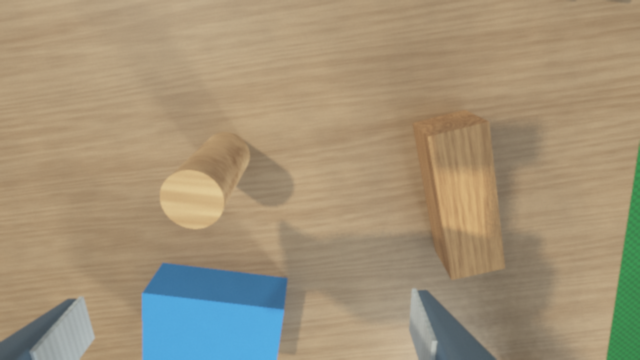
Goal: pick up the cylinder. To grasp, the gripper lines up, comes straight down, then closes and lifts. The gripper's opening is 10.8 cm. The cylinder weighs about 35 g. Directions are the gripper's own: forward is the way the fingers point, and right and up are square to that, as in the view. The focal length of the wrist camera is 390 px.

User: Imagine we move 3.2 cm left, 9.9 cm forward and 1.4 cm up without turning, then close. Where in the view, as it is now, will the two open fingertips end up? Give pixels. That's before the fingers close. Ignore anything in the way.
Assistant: [122, 179] and [314, 175]

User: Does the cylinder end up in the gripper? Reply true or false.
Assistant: true
